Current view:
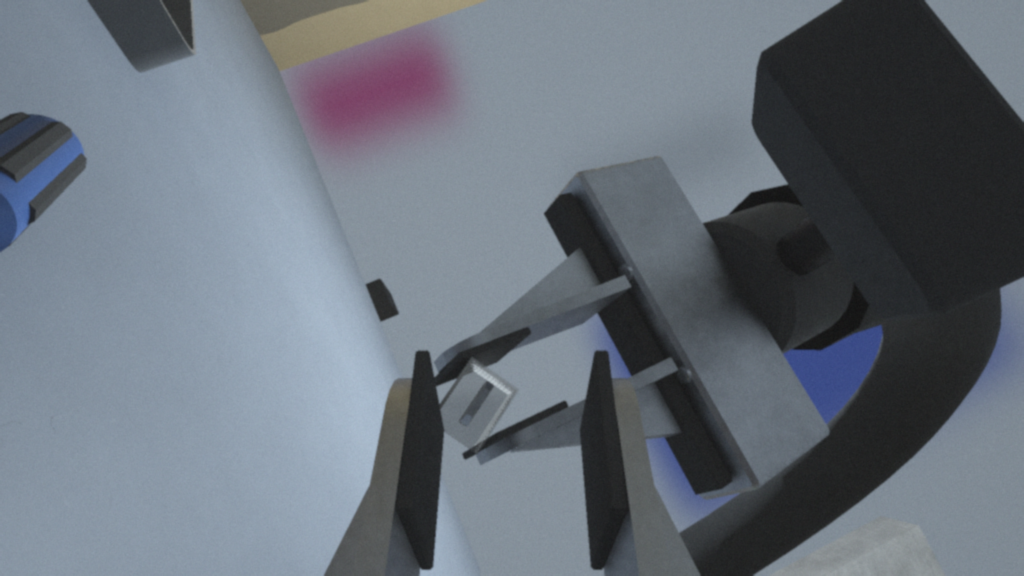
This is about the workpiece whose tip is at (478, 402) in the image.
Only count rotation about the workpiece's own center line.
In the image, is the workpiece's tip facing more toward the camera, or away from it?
toward
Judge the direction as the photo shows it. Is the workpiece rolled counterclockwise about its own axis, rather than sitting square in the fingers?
yes
